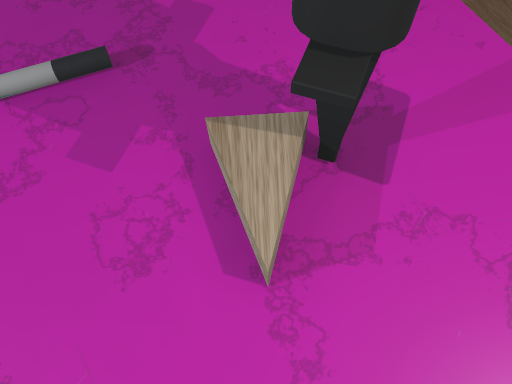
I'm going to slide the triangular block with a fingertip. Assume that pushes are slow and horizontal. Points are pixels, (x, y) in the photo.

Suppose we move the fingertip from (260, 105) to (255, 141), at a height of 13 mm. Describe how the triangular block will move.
It slides along with almost no turn.
